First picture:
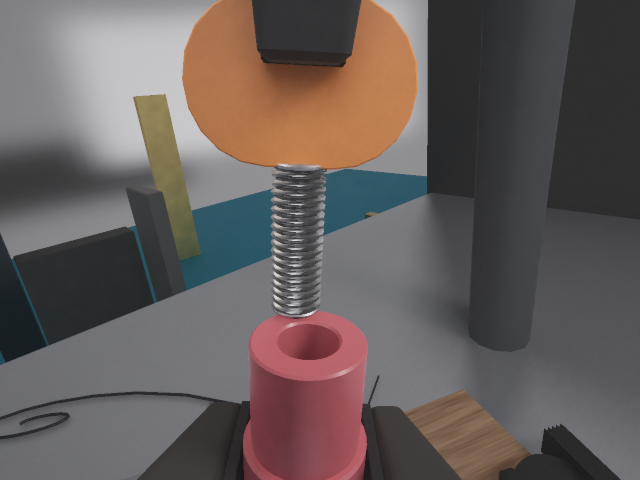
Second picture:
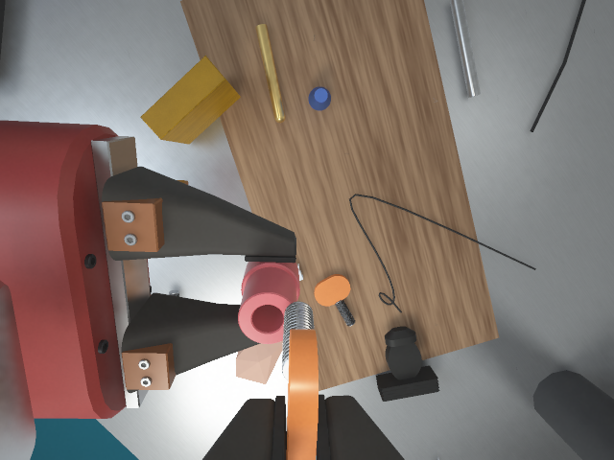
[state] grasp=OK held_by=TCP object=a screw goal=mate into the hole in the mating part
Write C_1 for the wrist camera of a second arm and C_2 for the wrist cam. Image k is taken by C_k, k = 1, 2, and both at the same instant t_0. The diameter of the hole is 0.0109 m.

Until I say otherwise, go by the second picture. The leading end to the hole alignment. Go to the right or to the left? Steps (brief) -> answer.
Leading end at (298, 313), hole at (267, 319)
Gap along the axis ≈ 0.4 mm
Pushed straight in, it lands at (298, 312)
Its miss has a component of 30.5 px to the right
Scale that way ≈ 2.91 px/mm
Offset = 30.5 / 2.91 = 10.5 mm
So: left
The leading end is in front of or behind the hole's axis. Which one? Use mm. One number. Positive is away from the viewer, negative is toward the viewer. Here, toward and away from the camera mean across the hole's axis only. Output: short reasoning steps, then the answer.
The second picture: leading end at (298, 313), hole at (267, 319)
The first picture: leading end at (295, 306), hole at (308, 338)
Let g be the gap along the axis, d the offset away from the second picture's camera, and s the offset to the right in the second picture
s ≈ 10.5 mm
In the second picture it looks -2.7 mm out along the axis: 0.53 g + 0.84 d - 0.06 s = -2.7
In the first picture it looks 6.2 mm out along the axis: 0.83 g + 0.56 s = 6.2
Solving: g = 0.4 mm, d = -2.7 mm
So: -2.7
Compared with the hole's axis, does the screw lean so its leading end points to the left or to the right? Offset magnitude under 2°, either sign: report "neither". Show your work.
Leading end at (298, 313)
50 mm back along its center line: (300, 439)
If it were straight, that would be at (305, 438)
The difference has a component of 4.1 px to the left
At about 4.7 px/mm, that's 4.1 / 4.7 = 0.9 mm
Its tail end leans asin(0.9 / 50) = 1° that way, so its leading end points to the right
So: neither
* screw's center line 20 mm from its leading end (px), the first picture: (298, 209)
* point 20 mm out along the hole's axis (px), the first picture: (312, 229)
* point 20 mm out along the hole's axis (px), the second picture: (264, 356)
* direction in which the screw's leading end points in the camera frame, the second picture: [-0.03, -0.32, 0.95]
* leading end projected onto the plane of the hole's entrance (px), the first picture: (295, 308)
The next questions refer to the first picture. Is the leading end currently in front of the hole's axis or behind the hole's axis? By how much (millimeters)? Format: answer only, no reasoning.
10.5 mm behind
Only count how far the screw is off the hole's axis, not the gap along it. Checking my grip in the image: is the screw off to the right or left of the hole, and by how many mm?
Left, 2.5 mm
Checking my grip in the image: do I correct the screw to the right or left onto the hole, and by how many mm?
Right, 2.5 mm
